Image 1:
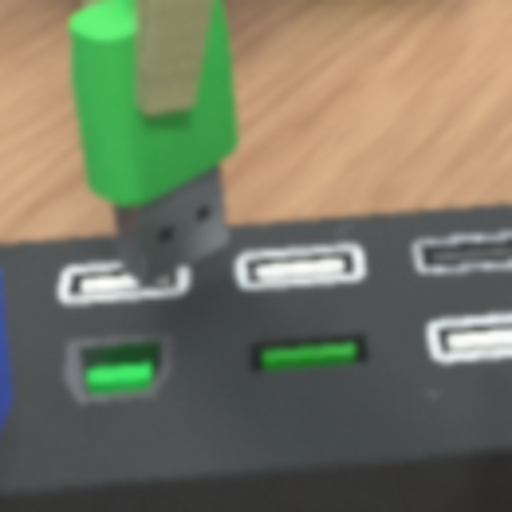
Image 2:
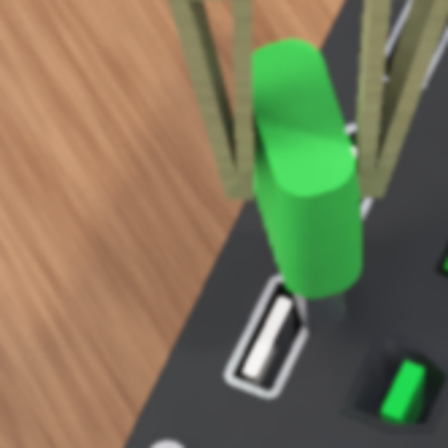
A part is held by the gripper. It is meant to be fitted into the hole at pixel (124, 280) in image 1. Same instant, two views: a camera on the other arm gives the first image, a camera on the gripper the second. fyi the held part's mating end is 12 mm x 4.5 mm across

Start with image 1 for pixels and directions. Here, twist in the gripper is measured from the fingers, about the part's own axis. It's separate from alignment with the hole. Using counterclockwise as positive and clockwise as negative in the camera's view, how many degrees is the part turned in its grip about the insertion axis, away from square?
+15°
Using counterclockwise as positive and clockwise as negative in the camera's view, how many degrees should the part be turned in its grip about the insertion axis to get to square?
-15°
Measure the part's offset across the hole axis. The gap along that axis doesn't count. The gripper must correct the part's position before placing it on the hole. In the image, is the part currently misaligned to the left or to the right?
To the right
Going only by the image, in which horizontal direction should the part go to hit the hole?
Leftward
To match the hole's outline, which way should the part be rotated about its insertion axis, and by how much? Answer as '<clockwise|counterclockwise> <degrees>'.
clockwise 41
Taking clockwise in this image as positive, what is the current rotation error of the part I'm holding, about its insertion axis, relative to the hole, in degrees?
-41°
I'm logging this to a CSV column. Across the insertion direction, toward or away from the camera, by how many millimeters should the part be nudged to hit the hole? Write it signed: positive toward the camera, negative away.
-2.2
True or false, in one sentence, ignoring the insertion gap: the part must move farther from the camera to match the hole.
True, it must move farther from the camera.
